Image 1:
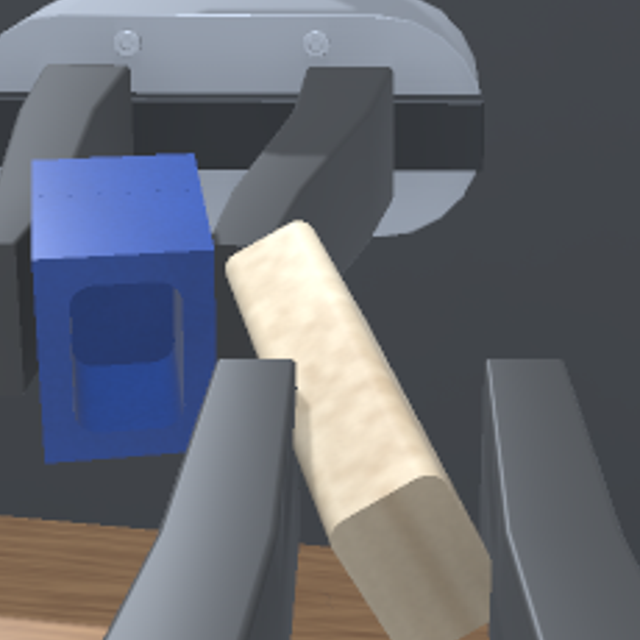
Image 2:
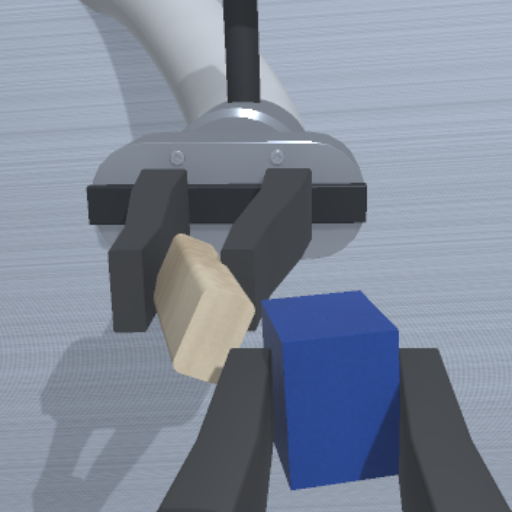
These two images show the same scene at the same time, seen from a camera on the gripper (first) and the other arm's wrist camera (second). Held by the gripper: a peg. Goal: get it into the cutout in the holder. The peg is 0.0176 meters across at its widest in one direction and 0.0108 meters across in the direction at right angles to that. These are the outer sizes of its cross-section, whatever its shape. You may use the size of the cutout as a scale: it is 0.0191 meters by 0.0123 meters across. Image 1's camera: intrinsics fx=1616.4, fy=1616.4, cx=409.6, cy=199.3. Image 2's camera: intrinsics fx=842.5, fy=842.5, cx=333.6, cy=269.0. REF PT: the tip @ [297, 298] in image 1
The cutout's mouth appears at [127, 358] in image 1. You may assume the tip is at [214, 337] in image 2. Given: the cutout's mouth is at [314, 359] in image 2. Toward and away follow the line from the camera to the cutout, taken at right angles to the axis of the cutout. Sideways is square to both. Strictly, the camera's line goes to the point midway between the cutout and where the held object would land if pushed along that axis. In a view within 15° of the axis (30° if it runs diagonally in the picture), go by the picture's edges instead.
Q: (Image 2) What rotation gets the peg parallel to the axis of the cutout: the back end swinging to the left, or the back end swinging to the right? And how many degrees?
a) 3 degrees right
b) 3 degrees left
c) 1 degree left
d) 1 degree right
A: a
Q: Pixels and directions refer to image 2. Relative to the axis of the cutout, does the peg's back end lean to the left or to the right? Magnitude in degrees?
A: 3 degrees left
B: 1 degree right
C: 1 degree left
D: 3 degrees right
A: A
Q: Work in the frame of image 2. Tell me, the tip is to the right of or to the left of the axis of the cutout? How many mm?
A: left, 15.8 mm
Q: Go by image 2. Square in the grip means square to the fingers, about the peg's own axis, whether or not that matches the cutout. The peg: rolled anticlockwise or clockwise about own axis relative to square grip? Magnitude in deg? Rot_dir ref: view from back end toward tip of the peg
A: anticlockwise, 26 degrees
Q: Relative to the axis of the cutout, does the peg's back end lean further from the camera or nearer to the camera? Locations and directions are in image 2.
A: nearer
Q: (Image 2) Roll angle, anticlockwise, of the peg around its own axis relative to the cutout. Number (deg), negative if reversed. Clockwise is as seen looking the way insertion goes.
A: 27
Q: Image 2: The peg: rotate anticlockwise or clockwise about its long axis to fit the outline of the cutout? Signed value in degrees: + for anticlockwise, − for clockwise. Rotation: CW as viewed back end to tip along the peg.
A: -27
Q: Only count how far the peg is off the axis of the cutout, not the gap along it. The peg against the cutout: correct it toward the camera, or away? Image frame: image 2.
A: away
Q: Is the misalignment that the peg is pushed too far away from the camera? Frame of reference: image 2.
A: No
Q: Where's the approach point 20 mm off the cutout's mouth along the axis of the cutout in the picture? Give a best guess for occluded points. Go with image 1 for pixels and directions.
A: [138, 461]
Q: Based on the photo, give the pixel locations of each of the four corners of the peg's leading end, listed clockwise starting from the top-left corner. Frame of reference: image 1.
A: [218, 263], [305, 214], [372, 332], [290, 379]
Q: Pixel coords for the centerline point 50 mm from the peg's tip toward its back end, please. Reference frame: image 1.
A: [421, 568]
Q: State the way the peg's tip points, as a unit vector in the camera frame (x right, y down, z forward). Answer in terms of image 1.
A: [-0.27, -0.41, 0.87]
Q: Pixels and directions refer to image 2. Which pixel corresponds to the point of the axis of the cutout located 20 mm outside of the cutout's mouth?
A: [296, 329]
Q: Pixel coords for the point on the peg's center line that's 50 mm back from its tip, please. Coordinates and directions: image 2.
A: [183, 272]
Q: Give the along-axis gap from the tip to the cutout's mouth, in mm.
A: 0.6 mm
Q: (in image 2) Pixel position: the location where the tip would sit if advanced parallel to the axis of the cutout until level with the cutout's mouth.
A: [214, 337]
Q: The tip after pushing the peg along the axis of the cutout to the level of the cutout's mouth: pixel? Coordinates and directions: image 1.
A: [296, 296]
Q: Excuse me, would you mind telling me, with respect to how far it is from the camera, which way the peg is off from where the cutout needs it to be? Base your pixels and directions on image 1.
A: Too near the camera
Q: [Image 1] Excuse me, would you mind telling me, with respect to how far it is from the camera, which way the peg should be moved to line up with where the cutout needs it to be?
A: Farther from the camera
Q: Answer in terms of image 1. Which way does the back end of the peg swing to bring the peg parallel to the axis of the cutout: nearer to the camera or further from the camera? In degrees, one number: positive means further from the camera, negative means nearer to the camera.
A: 1
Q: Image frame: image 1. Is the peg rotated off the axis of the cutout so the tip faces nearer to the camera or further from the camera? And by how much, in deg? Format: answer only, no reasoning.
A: further, 1 degree
